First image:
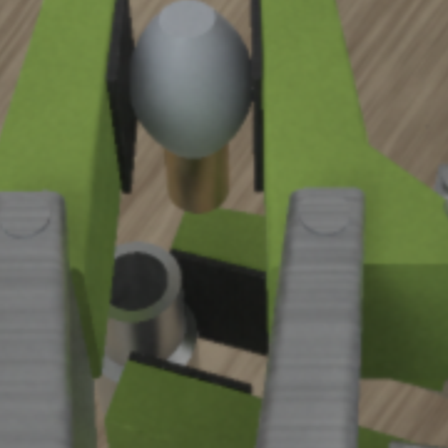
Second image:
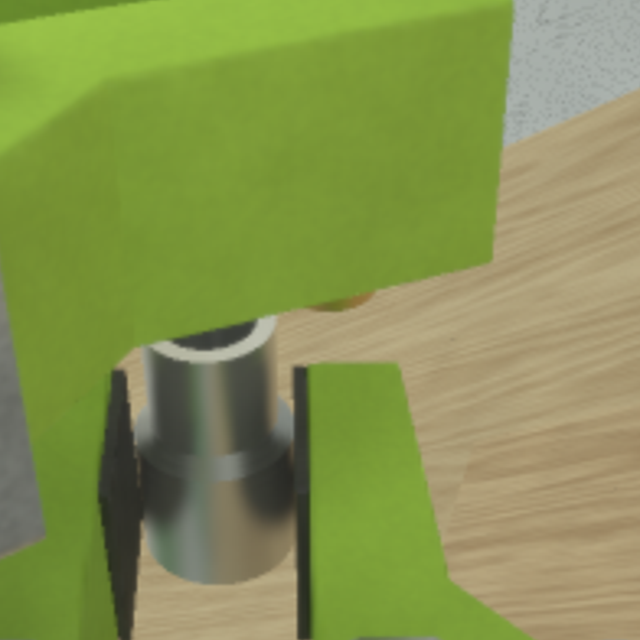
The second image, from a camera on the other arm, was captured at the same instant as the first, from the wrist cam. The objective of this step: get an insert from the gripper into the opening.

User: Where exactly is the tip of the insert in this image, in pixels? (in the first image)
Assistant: (198, 189)
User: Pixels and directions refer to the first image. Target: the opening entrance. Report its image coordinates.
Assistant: (134, 280)
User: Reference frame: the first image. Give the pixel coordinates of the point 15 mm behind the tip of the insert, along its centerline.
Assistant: (193, 109)
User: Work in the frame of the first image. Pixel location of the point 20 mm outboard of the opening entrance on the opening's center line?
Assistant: (119, 180)
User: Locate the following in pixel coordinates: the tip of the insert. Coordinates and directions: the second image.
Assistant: (329, 283)
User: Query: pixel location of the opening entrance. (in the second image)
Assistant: (207, 319)
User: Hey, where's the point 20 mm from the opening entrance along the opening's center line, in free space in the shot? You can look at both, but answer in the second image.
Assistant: (194, 117)
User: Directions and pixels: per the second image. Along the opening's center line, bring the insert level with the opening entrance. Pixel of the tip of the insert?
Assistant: (328, 358)
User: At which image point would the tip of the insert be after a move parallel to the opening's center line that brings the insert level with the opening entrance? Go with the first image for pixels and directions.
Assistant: (201, 226)
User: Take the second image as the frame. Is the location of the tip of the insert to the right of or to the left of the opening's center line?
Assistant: Right
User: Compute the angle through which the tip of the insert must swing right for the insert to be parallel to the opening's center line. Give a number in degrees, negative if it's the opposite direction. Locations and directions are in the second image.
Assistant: 0
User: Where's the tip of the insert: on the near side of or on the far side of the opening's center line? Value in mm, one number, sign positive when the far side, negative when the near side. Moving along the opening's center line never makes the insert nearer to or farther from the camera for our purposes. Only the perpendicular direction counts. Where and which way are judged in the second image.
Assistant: -6.1
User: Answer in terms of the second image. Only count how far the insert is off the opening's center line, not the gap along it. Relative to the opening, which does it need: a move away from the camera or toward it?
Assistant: away
